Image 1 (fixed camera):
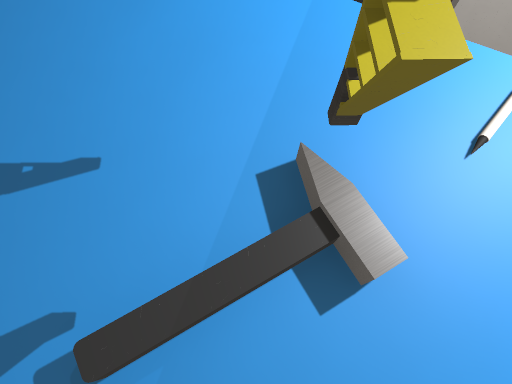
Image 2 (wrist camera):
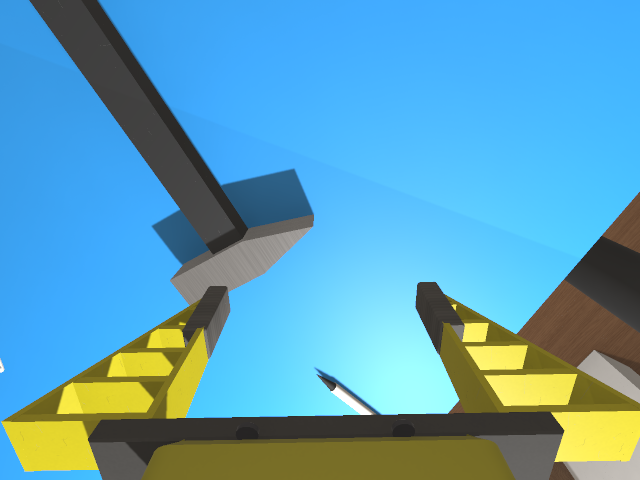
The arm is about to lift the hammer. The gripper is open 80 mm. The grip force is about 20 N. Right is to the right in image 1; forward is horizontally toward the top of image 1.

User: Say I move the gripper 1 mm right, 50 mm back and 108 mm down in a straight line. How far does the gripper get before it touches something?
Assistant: About 101 mm
